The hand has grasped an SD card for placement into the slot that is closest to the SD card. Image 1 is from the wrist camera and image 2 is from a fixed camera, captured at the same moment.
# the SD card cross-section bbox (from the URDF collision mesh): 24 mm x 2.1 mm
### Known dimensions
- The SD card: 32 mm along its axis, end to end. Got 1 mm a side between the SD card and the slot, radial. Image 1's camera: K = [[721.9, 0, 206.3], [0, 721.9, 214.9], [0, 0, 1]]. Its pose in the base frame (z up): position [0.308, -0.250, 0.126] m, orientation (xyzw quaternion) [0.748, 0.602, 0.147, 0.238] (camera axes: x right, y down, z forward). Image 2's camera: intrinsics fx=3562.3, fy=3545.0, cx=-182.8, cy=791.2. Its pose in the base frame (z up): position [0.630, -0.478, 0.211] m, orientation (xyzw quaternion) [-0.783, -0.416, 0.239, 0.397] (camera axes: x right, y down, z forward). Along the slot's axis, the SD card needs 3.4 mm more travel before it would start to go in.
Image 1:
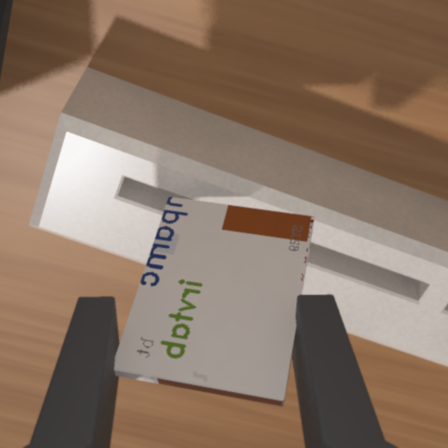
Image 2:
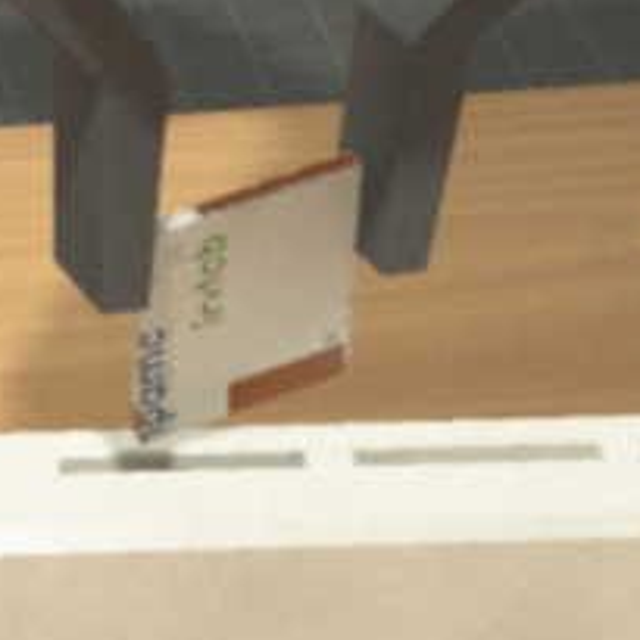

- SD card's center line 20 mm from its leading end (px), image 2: (243, 276)
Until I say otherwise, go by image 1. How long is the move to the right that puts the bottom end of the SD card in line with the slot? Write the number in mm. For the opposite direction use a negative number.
-7.8
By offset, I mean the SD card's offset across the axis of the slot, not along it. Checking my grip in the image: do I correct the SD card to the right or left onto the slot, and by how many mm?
Left, 7.8 mm
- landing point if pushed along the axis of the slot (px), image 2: (240, 431)
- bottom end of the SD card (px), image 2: (240, 403)
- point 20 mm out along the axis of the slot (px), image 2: (185, 290)
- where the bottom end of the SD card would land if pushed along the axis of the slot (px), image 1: (241, 198)
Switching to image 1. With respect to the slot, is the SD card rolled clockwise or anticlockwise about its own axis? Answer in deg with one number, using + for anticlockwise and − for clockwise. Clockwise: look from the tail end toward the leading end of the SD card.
20.8
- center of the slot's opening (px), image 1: (193, 213)
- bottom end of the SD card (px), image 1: (240, 209)
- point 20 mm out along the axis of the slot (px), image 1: (182, 285)
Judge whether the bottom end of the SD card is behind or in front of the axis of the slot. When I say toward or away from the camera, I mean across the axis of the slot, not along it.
in front
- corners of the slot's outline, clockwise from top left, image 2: (59, 453), (304, 446), (308, 465), (60, 472)
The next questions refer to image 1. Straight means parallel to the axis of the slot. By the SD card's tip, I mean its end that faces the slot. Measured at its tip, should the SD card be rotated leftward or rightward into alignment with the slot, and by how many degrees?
Leftward, 7.5°
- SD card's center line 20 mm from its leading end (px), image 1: (214, 313)
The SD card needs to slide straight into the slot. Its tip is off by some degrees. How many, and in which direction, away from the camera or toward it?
19.6 degrees, toward the camera.
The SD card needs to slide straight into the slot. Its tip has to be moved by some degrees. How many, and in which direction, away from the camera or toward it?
19.6 degrees, away from the camera.
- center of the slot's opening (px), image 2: (183, 459)
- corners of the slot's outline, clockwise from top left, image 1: (124, 177), (268, 228), (259, 246), (117, 197)
